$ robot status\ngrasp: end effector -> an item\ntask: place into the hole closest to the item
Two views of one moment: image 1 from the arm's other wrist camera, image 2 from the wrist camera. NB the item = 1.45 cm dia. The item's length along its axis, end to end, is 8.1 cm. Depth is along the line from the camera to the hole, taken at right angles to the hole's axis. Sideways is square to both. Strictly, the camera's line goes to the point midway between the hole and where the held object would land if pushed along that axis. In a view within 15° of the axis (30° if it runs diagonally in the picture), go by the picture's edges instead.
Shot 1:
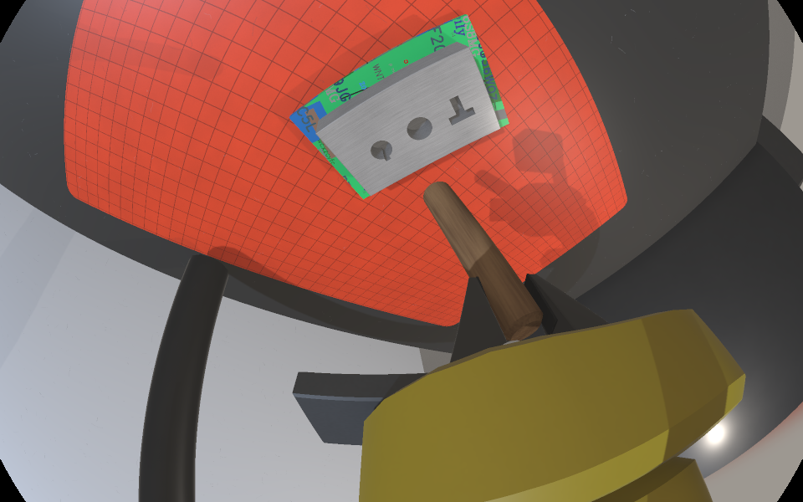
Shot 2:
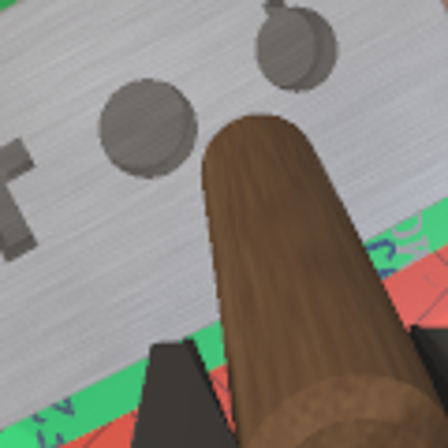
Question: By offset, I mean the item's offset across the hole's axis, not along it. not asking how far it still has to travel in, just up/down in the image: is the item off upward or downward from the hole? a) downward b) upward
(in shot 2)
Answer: b

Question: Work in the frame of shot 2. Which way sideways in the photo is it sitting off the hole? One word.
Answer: right

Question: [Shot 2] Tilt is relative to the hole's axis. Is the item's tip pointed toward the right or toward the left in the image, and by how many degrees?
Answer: Toward the right, 5.2°

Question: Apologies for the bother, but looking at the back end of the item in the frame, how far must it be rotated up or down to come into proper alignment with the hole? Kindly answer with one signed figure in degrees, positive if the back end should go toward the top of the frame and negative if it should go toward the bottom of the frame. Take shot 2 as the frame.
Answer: +7.6°

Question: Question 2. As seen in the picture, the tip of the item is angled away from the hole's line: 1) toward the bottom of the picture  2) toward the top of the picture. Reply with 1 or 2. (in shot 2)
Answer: 2

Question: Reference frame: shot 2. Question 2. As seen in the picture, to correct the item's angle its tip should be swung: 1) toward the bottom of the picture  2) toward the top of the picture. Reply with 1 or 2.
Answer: 1
